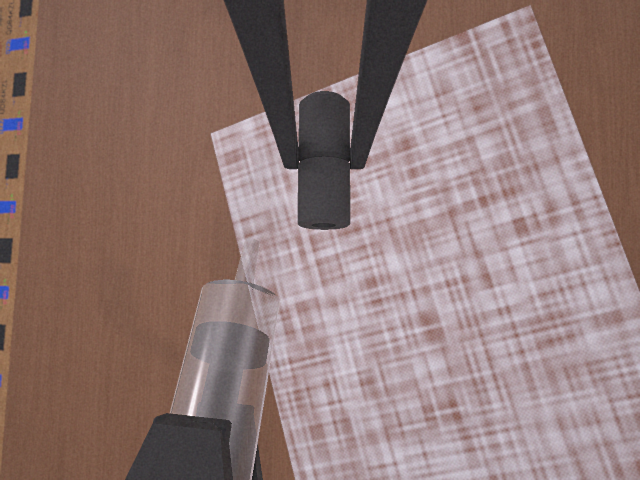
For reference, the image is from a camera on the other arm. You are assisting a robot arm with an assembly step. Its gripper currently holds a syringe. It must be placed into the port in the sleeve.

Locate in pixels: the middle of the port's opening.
(323,225)
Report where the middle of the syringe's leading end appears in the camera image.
(252,242)
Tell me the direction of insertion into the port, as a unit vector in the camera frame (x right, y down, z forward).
[0.01, -0.99, 0.16]
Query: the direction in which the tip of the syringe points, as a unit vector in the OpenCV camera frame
[0.10, -0.85, 0.52]
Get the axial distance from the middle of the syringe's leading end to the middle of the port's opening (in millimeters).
2 mm
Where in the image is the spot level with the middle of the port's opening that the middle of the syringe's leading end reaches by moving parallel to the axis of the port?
(252,237)
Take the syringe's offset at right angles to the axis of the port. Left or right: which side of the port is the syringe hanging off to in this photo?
left
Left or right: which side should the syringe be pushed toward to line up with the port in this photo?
right
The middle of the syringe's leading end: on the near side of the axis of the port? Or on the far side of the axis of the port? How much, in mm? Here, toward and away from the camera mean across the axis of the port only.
far side, 21 mm
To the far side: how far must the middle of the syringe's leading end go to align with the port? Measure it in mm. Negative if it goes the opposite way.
-21
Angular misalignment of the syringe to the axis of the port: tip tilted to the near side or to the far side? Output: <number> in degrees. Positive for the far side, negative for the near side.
+22
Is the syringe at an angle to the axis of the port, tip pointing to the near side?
no
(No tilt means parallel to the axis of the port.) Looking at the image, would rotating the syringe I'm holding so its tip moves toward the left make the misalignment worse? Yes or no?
No
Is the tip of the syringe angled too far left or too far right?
Too far right
